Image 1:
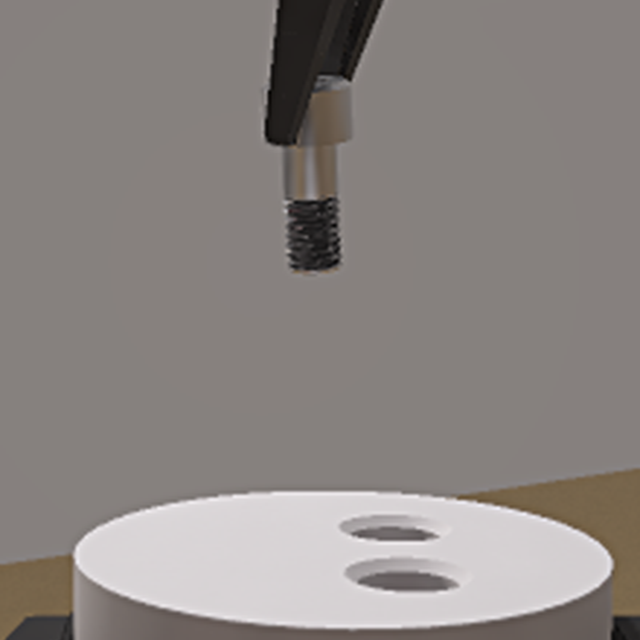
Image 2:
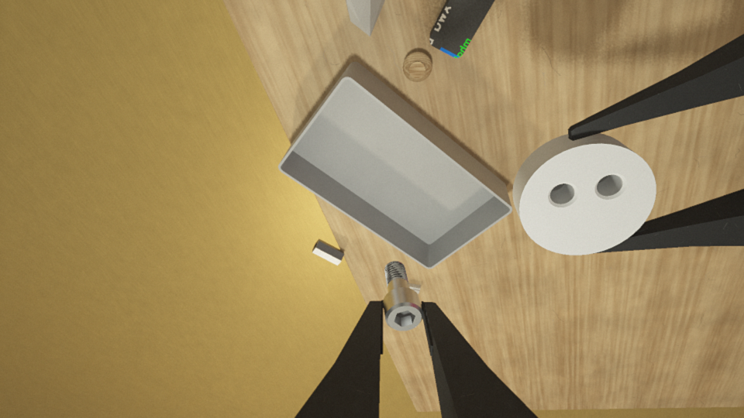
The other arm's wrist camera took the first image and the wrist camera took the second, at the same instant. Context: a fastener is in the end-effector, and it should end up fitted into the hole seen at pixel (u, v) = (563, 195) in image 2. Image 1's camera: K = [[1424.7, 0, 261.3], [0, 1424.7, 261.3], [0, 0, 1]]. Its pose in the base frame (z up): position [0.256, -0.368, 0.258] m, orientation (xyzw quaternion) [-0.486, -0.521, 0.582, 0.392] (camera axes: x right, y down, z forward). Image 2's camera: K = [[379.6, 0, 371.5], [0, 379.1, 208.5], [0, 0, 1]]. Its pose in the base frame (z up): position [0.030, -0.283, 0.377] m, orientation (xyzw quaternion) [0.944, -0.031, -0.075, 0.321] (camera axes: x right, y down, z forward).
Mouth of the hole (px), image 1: (394, 527)
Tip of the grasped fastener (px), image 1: (314, 267)
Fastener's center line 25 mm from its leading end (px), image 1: (307, 125)
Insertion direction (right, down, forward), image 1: [0.00, 1.00, 0.05]
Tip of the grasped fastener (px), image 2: (394, 268)
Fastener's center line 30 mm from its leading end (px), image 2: (403, 314)
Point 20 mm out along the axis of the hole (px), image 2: (577, 215)
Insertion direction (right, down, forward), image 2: [0.14, -0.47, 0.87]
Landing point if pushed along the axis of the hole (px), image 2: (398, 238)
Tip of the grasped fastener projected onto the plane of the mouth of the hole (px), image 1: (314, 416)
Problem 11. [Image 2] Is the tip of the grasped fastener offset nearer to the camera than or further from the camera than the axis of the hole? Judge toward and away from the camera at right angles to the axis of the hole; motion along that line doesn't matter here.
Further
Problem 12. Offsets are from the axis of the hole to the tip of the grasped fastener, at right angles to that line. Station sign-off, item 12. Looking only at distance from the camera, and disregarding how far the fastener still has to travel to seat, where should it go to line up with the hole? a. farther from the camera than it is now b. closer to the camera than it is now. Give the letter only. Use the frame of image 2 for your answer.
b
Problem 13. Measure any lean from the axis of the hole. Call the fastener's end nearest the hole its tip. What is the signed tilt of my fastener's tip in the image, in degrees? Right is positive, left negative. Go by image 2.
-11°
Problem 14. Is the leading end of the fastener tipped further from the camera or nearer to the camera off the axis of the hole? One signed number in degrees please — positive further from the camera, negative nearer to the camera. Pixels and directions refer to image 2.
-4
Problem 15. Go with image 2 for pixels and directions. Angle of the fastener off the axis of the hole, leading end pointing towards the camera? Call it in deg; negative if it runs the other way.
4
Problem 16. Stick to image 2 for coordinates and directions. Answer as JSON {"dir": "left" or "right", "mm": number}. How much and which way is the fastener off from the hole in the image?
{"dir": "left", "mm": 82.2}
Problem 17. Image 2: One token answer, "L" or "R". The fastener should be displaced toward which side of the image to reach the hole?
R
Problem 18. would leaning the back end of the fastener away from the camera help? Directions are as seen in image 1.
yes
